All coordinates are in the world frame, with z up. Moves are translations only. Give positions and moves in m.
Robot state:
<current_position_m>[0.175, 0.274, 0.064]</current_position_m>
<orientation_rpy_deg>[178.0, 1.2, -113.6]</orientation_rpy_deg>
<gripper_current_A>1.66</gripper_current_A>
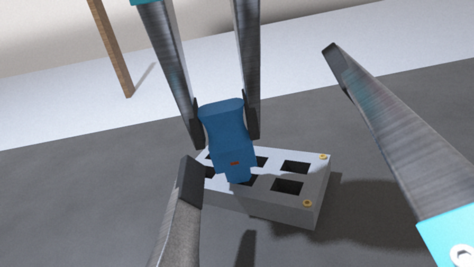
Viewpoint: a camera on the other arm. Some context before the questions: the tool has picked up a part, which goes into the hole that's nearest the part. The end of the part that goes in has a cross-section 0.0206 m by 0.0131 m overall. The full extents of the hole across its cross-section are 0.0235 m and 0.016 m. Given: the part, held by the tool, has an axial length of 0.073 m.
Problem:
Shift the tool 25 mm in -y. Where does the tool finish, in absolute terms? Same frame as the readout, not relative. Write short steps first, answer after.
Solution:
Now at [0.175, 0.274, 0.064]
Move by [0.000, -0.025, 0.000]
x: 0.175 + 0.000 = 0.175
y: 0.274 - 0.025 = 0.249
z: 0.064 + 0.000 = 0.064
So: [0.175, 0.249, 0.064]
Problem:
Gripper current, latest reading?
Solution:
1.66 A
